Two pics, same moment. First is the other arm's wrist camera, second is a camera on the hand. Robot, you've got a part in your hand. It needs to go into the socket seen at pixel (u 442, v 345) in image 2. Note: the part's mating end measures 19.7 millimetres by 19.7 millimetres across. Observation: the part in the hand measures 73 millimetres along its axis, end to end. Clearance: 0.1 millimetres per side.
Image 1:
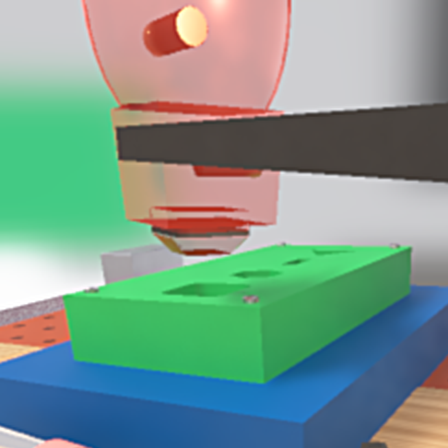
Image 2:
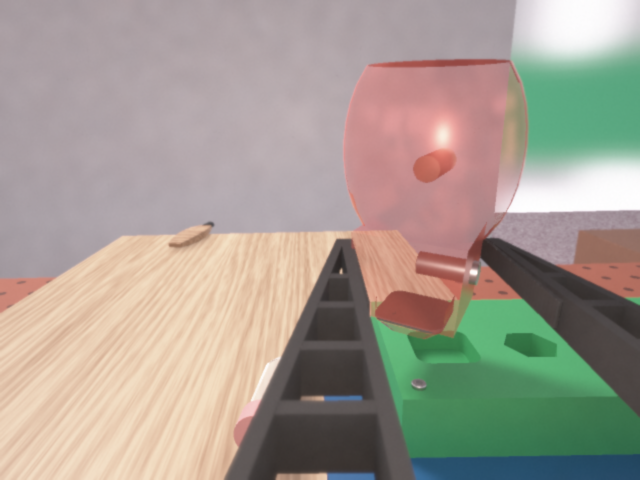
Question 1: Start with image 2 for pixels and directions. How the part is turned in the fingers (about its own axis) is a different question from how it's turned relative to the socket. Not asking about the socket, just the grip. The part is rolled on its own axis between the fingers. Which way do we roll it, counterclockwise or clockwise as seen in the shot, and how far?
Counterclockwise, 30°

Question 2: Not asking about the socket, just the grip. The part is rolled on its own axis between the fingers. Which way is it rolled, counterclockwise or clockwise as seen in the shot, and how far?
Clockwise, 30°

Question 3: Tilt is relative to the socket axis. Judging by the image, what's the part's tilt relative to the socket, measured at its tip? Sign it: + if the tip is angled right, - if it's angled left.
-2°

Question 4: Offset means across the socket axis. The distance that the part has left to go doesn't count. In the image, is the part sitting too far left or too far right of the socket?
Left

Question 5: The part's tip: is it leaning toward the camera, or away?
away

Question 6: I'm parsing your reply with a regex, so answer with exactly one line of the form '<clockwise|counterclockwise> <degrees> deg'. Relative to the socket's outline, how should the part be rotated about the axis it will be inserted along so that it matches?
counterclockwise 30 deg

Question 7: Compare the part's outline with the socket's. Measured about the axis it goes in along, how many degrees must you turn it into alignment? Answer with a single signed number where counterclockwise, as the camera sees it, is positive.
+30 degrees

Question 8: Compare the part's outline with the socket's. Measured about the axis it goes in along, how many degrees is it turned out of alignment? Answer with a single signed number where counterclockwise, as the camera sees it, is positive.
-30 degrees

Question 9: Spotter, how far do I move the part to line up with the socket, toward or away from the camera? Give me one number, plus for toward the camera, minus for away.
-10.1 mm
